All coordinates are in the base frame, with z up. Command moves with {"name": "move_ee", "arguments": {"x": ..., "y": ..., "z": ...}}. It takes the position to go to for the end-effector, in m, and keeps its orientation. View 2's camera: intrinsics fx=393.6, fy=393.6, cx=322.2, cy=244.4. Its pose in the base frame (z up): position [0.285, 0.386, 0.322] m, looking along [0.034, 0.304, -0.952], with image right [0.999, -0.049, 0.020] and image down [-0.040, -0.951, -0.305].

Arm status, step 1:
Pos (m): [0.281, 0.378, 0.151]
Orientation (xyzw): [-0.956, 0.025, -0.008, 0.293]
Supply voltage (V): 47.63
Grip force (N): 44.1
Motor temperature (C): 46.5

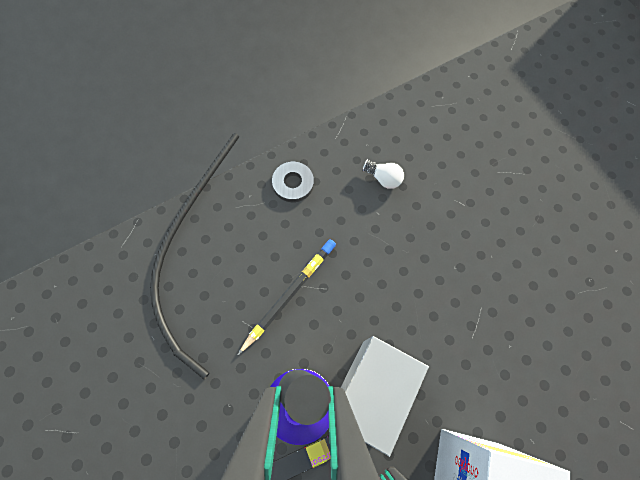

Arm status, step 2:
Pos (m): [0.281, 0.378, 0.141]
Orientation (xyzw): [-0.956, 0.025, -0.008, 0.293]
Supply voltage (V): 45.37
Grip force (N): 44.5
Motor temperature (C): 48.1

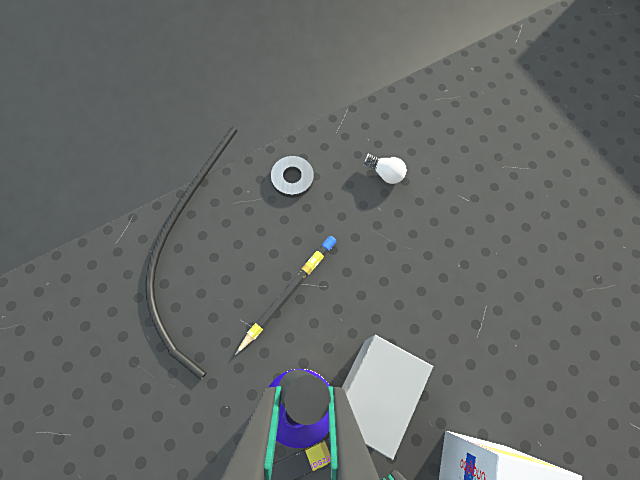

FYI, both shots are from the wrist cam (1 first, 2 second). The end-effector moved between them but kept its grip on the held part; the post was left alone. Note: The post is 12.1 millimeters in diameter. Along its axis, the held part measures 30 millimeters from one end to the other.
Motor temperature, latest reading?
48.1 C
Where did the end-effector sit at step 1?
[0.281, 0.378, 0.151]
